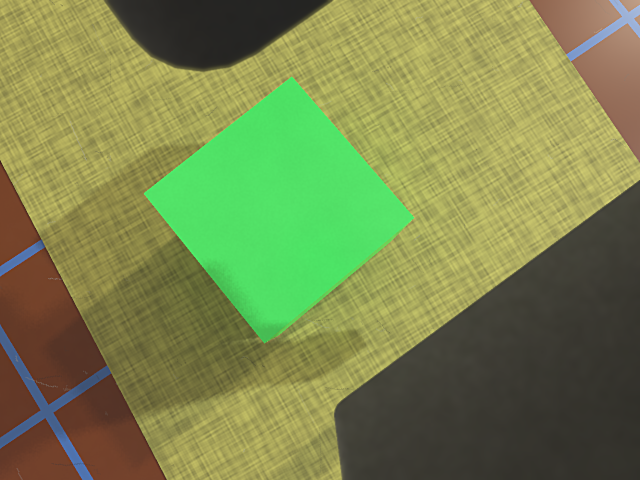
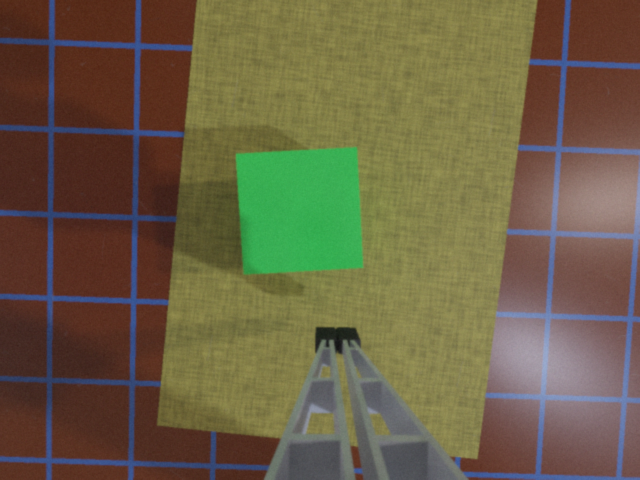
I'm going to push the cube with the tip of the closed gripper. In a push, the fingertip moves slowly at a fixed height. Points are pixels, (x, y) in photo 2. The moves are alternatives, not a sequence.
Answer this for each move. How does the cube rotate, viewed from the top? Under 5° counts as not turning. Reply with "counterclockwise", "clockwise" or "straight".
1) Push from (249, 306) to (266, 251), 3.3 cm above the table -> clockwise
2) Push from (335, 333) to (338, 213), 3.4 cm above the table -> counterclockwise
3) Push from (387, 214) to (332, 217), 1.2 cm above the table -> straight
